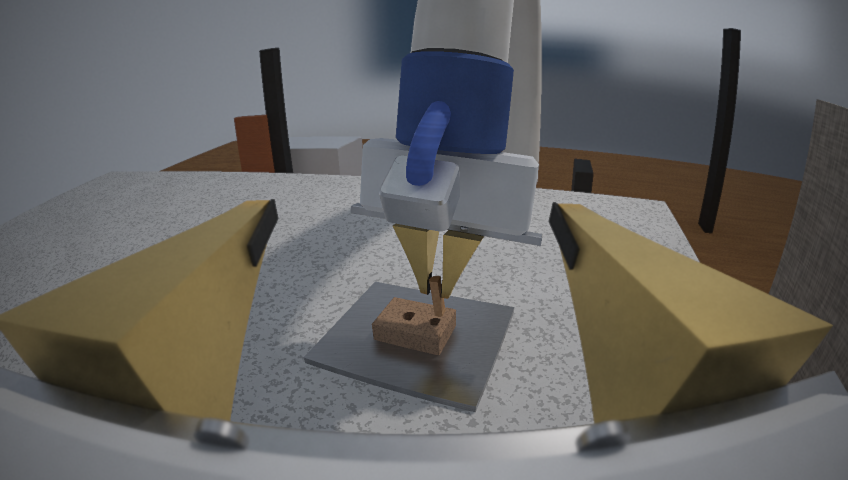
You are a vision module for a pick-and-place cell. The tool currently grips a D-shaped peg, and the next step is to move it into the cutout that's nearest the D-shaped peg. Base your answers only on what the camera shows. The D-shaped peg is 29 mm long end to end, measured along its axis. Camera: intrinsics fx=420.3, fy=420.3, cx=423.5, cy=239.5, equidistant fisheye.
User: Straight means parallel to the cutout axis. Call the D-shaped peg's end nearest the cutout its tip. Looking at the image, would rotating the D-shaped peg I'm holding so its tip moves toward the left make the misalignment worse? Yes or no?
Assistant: No

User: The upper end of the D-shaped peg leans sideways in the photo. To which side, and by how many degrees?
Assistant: Left, 6°

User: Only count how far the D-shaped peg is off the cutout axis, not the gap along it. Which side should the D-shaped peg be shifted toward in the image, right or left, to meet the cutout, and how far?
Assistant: Left, 4.0 mm
